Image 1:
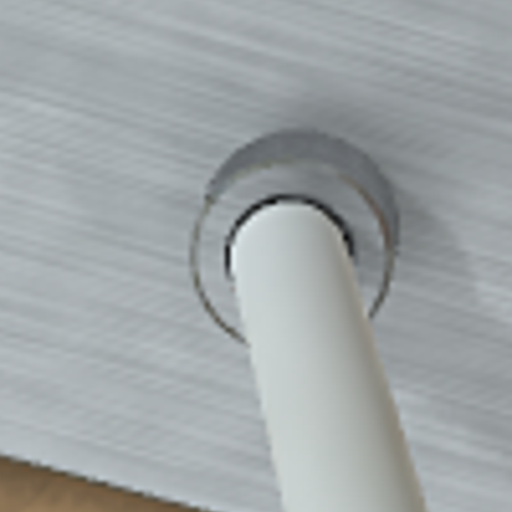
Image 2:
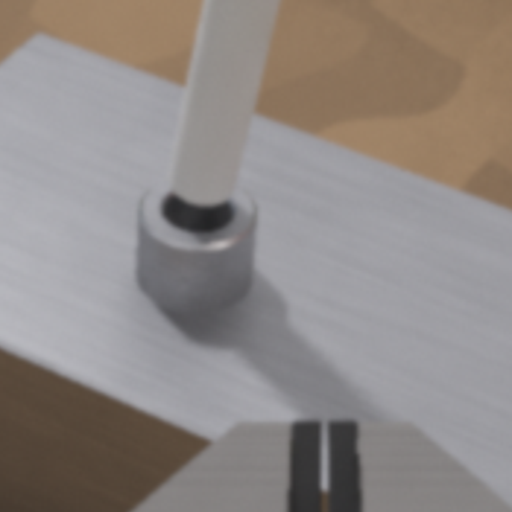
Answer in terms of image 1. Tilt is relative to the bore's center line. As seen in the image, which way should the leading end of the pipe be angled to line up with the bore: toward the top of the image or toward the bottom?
bottom

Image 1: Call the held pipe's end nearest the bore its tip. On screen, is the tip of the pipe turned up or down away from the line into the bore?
up

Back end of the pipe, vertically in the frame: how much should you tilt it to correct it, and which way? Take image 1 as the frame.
5°, up

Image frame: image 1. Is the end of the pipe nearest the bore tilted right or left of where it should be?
left

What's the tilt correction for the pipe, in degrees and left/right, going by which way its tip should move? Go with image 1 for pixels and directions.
8° right

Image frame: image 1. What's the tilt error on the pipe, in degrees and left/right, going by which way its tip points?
8° left

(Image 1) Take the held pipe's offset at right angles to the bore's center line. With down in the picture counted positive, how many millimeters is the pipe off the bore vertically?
-1 mm

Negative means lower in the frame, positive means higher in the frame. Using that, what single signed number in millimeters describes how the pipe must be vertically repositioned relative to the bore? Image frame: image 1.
-1 mm
